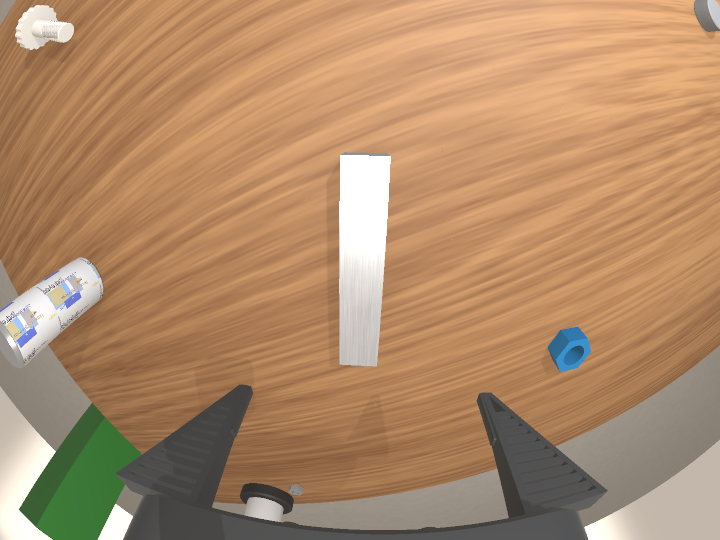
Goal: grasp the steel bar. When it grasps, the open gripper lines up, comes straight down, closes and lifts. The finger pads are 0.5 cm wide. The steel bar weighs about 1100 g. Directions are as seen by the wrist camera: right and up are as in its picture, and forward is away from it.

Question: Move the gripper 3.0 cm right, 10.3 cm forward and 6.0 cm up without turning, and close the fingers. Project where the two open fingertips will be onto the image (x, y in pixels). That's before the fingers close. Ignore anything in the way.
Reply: (335, 261) and (469, 265)

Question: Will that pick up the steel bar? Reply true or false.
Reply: true
